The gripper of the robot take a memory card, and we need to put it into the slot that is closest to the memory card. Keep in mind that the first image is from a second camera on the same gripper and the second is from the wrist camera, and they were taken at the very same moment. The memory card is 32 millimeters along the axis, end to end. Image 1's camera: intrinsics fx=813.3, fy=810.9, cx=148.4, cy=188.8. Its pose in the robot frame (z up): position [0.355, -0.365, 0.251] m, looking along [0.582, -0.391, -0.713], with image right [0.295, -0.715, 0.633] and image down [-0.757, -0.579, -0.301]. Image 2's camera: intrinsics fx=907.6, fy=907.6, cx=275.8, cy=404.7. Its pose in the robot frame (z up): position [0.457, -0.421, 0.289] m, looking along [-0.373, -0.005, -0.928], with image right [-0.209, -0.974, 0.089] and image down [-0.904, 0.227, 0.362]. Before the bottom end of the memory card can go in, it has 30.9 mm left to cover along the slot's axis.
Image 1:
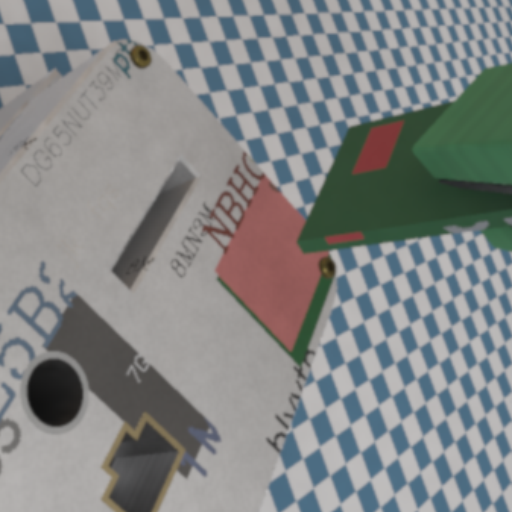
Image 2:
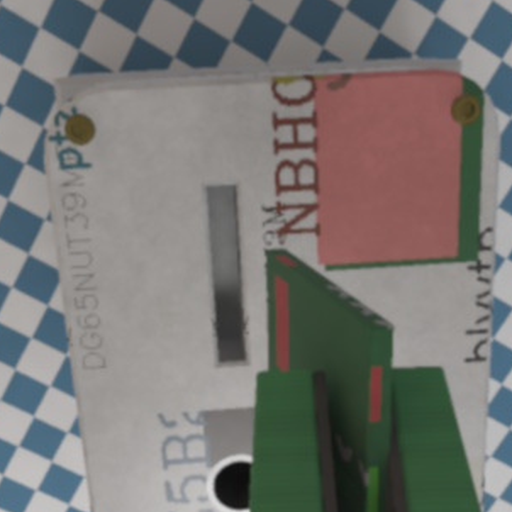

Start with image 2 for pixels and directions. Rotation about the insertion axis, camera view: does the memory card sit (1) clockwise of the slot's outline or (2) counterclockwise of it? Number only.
1
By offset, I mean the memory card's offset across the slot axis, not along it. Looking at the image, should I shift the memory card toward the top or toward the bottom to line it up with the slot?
Shift it toward the top of the image.
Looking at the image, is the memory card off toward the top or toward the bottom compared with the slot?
It's off toward the bottom of the image.
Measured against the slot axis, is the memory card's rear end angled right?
Yes
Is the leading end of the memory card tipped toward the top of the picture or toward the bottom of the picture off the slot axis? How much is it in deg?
0.2° down
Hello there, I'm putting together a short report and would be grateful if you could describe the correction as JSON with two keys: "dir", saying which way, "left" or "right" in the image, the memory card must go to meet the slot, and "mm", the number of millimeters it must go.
{"dir": "left", "mm": 4.4}
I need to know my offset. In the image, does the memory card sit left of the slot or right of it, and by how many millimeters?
Right of it, 4.4 mm
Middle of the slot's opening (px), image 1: [158, 219]
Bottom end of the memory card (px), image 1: [326, 186]
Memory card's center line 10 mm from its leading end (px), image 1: [398, 172]
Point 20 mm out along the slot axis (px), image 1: [250, 180]
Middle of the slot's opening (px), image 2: [227, 277]
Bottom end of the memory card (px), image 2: [276, 352]
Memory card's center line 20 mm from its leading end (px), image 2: [332, 414]
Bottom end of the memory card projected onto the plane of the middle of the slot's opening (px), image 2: [257, 287]
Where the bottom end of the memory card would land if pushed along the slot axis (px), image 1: [172, 245]
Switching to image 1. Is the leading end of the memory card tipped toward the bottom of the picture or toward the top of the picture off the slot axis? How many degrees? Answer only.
9.0° up
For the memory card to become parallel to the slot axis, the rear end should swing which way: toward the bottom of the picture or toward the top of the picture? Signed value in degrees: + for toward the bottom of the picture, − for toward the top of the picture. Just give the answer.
-9.0
